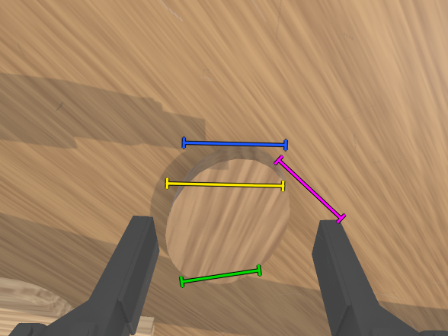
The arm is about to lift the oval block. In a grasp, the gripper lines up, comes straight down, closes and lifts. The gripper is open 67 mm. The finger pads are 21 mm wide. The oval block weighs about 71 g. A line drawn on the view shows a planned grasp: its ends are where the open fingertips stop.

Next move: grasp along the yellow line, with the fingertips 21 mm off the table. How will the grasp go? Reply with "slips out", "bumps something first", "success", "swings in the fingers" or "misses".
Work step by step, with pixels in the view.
Open fingertips: [167, 183] and [283, 185]
Way in: clear.
Between the pads: nothing. They close 5 mm short of it.
Answer: misses
